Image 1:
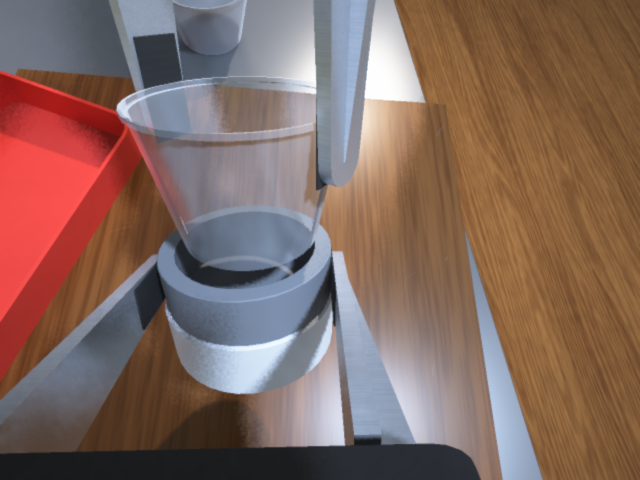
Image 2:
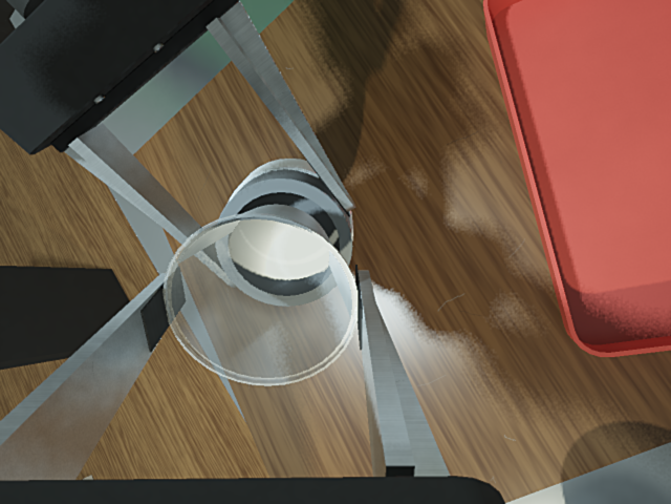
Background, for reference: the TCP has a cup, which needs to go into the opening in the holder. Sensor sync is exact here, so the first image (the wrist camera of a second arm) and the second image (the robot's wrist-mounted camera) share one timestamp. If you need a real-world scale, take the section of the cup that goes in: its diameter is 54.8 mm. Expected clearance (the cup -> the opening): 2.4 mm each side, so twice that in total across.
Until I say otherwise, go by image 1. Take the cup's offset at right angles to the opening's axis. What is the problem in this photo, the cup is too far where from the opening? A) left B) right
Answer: B
